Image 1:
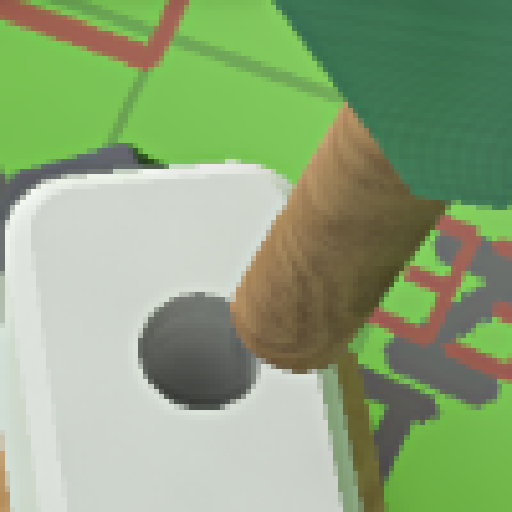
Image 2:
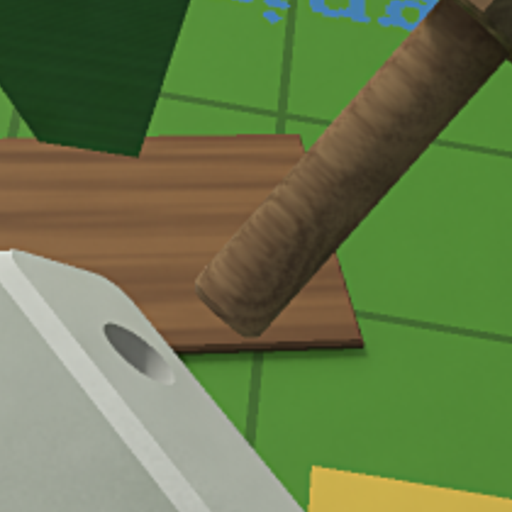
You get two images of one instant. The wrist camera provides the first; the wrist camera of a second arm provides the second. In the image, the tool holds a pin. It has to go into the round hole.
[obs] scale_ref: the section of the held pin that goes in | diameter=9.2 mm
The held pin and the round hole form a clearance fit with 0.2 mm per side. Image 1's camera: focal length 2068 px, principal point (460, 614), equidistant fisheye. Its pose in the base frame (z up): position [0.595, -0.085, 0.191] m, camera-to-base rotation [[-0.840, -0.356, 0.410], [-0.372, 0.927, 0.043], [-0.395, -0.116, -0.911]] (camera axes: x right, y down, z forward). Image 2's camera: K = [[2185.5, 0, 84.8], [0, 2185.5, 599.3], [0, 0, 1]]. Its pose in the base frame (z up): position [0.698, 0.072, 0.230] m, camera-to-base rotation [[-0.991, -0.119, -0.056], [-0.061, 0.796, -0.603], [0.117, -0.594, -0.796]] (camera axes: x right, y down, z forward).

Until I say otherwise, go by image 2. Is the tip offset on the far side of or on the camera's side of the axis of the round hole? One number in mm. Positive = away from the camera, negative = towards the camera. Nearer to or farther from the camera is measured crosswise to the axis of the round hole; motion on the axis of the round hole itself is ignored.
4
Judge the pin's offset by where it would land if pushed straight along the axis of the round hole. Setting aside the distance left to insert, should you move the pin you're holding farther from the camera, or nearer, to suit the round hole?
Nearer
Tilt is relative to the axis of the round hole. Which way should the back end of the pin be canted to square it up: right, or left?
It should be canted left.
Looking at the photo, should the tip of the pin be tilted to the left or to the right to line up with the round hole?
To the right.
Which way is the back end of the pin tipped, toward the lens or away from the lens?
Away from the lens
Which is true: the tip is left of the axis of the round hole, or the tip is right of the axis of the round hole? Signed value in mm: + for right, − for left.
4
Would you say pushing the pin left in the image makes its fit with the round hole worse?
No
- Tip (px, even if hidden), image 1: (289, 321)
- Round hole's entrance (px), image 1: (201, 351)
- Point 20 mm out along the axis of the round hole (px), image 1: (234, 243)
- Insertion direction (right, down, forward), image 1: [-0.22, 0.24, 0.94]
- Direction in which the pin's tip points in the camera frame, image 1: [-0.36, 0.33, 0.87]
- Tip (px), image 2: (221, 315)
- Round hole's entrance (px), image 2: (139, 353)
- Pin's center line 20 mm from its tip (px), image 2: (347, 171)
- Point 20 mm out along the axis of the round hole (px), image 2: (257, 210)
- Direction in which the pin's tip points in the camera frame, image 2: [-0.65, 0.72, 0.24]
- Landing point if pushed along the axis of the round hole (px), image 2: (175, 370)
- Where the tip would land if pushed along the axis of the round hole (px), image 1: (273, 360)
